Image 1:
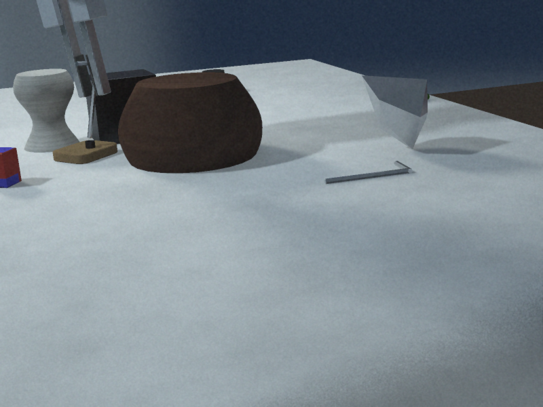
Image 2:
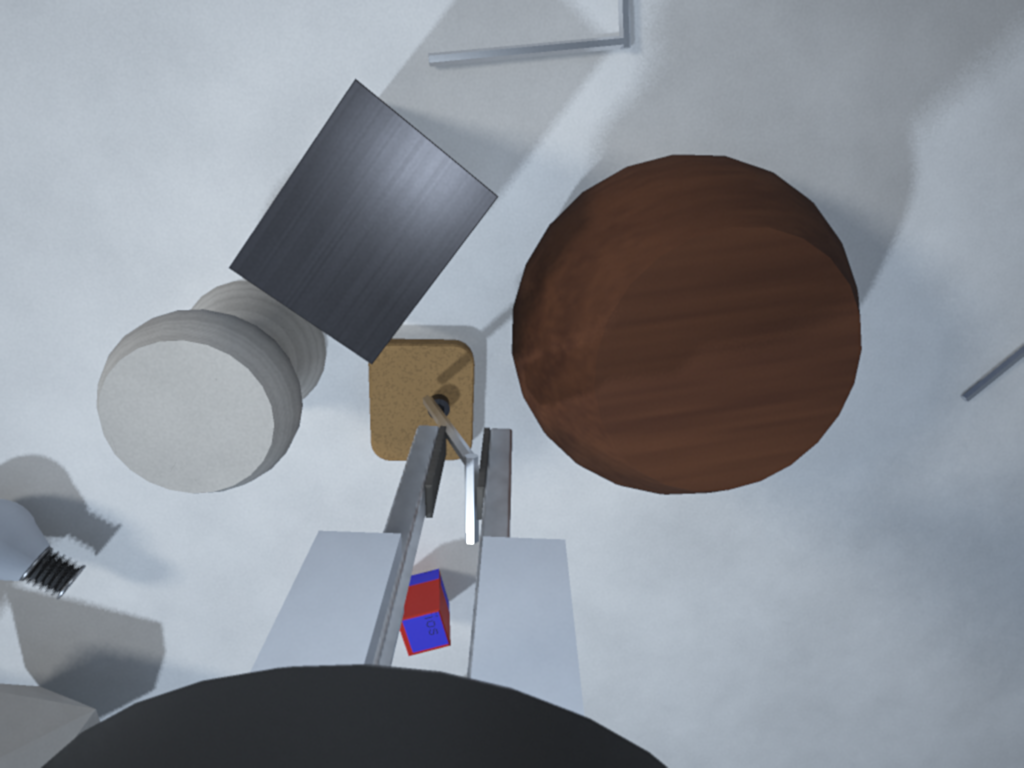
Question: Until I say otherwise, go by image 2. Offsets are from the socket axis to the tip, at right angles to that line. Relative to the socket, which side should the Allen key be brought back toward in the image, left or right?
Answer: Right
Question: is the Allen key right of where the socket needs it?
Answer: no
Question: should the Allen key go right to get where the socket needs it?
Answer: yes
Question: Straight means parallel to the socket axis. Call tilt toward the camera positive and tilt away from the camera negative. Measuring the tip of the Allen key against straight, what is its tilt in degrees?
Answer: -6°
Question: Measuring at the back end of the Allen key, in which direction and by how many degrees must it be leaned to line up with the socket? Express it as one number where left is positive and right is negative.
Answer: +11°
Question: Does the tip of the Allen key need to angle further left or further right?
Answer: Further right
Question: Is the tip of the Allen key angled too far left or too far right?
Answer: Too far left
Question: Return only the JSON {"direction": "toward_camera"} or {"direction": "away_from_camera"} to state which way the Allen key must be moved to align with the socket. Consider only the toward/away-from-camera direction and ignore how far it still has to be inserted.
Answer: {"direction": "away_from_camera"}
